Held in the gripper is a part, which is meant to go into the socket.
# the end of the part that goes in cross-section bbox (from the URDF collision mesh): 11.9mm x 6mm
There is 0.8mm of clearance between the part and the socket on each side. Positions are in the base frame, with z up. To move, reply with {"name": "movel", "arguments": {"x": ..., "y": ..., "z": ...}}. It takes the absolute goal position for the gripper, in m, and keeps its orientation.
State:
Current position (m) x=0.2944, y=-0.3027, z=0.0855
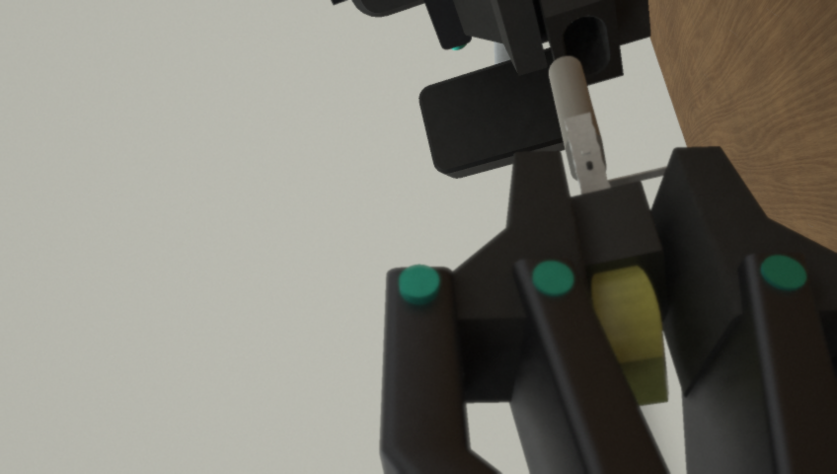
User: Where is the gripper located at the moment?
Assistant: x=0.2944, y=-0.3027, z=0.0855
